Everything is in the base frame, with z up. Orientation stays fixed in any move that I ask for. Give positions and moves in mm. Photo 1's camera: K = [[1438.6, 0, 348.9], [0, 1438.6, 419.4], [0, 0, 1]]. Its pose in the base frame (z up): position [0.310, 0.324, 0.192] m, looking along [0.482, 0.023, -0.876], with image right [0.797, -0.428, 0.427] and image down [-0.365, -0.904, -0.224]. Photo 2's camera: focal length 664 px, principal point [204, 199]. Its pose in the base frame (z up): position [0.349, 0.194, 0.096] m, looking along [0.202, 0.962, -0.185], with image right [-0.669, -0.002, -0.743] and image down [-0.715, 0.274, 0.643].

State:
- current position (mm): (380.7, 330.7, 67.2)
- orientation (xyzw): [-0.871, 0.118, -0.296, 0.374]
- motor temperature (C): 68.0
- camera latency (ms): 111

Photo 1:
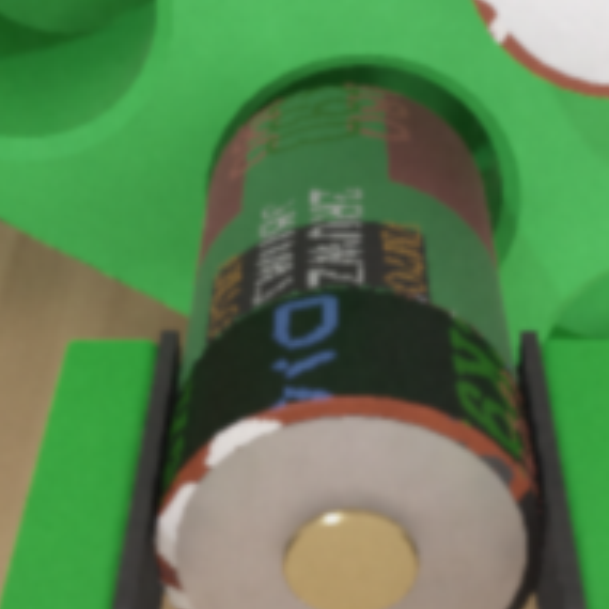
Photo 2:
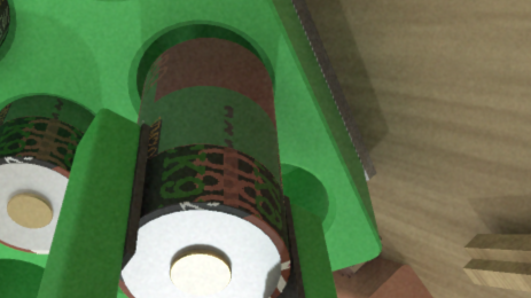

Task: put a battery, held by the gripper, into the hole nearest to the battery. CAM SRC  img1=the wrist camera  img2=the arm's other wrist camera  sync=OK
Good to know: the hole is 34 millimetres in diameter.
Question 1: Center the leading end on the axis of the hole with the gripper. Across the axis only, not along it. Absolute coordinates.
(382.3, 329.9, 68.1)
